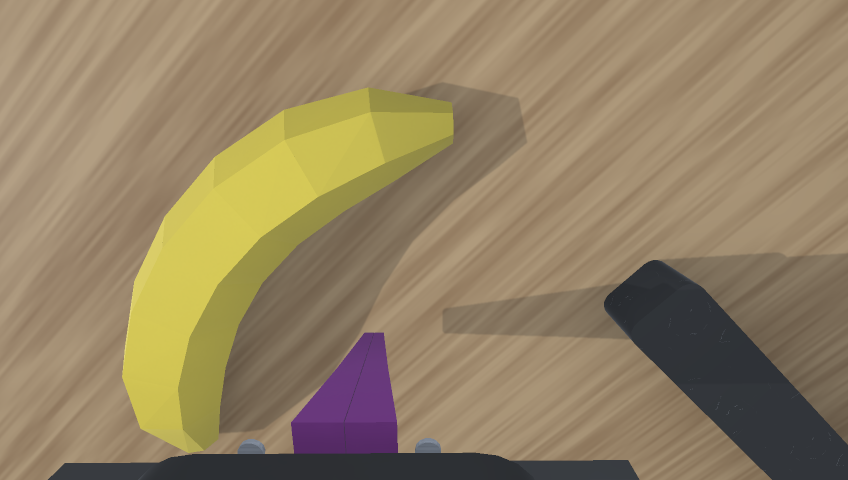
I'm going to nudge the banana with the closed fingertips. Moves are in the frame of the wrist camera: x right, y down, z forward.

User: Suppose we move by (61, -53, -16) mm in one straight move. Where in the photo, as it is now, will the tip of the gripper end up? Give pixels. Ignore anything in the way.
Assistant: (575, 177)

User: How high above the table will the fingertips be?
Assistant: 14 mm

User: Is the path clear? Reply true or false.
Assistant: true

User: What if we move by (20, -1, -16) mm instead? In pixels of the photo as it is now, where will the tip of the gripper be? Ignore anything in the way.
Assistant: (436, 355)

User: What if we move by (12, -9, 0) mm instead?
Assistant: (411, 316)

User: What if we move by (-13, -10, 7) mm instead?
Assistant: (340, 309)

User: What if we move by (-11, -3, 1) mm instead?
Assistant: (341, 334)
